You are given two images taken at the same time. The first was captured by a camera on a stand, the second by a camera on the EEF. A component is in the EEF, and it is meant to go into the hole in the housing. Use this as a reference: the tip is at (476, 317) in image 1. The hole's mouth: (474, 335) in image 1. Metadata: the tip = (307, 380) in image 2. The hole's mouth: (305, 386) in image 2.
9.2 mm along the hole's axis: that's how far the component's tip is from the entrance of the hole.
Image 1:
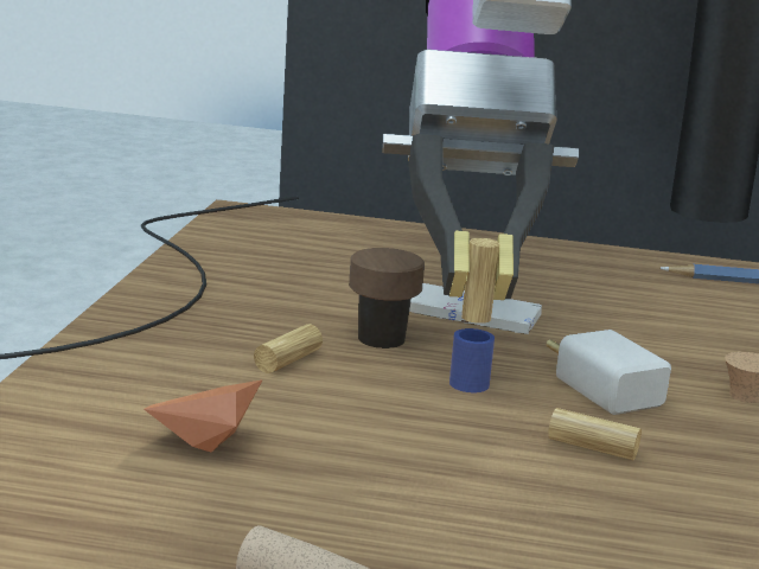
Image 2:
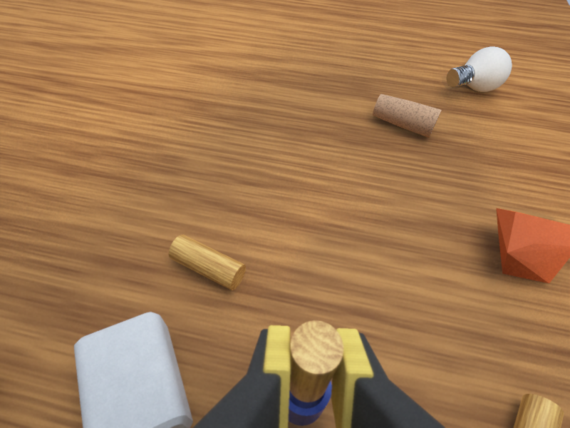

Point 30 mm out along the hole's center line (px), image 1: (480, 276)
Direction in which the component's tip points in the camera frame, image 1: [-0.08, 0.94, 0.33]
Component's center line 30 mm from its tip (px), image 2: (314, 354)
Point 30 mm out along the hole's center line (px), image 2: (312, 363)
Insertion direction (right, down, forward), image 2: [-0.02, 0.59, 0.81]
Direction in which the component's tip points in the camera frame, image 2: [-0.01, 0.59, 0.81]
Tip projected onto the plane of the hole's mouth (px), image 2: (305, 386)
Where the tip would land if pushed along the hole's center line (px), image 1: (474, 336)
